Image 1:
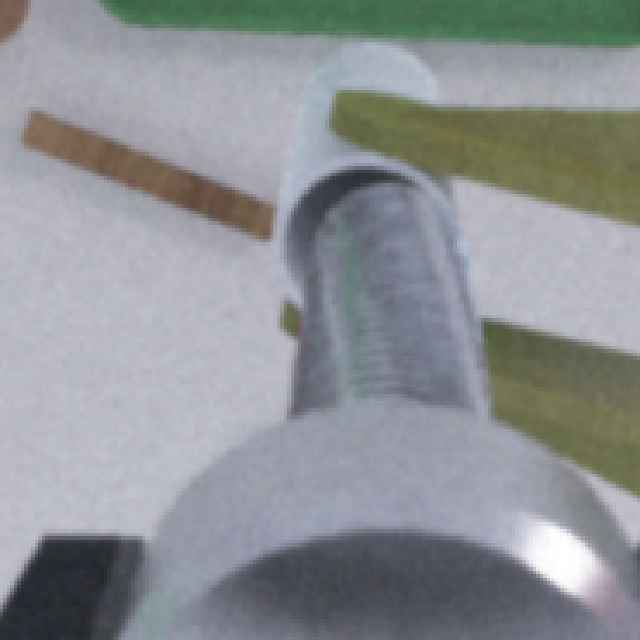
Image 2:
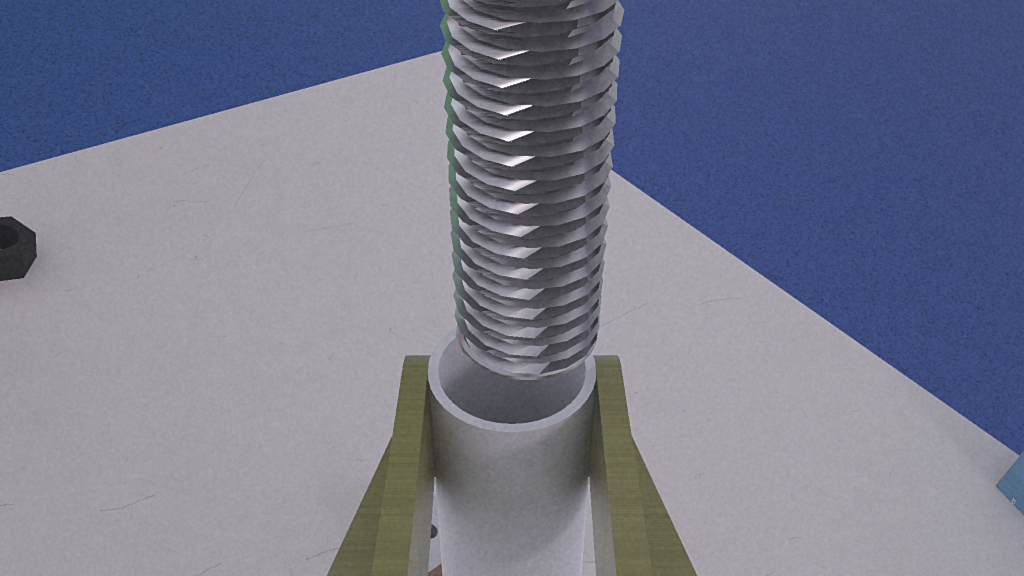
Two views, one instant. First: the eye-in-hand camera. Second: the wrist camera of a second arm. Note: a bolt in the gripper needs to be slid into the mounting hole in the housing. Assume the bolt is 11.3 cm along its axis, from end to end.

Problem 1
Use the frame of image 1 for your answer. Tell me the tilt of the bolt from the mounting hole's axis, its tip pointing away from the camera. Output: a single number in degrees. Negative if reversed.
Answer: 0
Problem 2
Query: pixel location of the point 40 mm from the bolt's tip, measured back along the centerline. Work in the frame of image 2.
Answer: (531, 73)
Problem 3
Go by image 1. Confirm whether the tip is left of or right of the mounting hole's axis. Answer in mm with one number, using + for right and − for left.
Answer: 3.1
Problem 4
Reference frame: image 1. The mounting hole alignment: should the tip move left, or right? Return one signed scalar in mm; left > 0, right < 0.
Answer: 3.1
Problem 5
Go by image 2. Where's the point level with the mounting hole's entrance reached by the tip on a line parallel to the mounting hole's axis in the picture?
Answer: (526, 381)
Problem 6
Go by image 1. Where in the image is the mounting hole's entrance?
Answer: (365, 247)
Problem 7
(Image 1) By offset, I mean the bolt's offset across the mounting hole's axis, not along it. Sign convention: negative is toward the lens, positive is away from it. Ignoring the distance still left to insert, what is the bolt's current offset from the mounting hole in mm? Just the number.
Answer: -1.5
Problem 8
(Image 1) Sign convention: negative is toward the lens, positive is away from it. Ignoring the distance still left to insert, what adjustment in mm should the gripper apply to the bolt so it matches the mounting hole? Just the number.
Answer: 1.5
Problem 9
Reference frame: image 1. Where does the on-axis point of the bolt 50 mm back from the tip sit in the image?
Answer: (389, 406)
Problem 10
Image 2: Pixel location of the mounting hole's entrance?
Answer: (512, 368)
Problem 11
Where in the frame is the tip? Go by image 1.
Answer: (389, 258)
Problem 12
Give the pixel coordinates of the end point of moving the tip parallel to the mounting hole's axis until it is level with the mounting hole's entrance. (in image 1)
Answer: (389, 237)
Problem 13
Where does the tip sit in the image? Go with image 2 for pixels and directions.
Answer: (527, 332)
